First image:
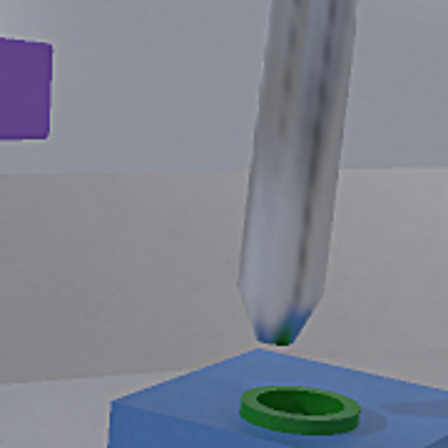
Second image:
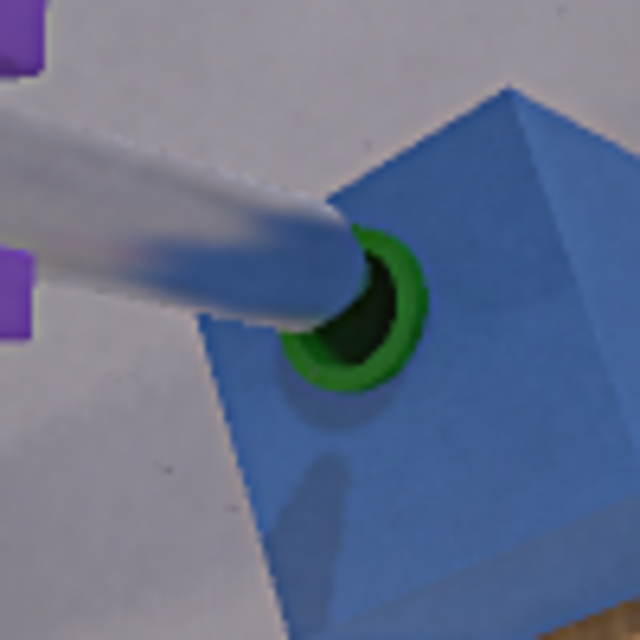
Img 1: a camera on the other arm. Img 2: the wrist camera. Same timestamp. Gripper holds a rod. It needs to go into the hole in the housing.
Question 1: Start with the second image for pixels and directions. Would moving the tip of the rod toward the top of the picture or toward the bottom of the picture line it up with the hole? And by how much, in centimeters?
0.34 cm down
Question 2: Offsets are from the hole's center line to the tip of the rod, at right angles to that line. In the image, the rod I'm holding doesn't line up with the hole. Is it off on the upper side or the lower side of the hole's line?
upper
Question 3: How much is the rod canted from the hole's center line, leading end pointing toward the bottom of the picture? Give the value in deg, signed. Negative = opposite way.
-1.7
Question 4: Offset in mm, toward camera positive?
5.0 mm
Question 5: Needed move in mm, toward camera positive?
-5.0 mm
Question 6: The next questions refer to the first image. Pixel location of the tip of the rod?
[274, 340]
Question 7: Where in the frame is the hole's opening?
[300, 402]
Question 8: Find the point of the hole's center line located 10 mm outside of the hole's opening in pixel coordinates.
[306, 340]
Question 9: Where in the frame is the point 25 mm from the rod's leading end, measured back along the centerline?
[292, 185]
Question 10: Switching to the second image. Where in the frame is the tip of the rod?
[345, 276]
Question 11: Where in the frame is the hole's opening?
[344, 308]
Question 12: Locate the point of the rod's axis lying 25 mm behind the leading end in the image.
[202, 240]
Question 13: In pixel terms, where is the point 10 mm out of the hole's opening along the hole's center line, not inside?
[294, 294]
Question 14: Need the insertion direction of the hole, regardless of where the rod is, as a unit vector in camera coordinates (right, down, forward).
[0.62, 0.04, 0.78]
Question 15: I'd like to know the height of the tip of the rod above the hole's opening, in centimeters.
0.87
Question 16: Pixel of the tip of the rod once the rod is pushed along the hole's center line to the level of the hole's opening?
[388, 289]
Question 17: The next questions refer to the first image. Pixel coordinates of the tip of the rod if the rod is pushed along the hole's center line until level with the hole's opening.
[269, 393]
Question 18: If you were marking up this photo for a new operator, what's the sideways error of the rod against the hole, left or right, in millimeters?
Left, 5.0 mm
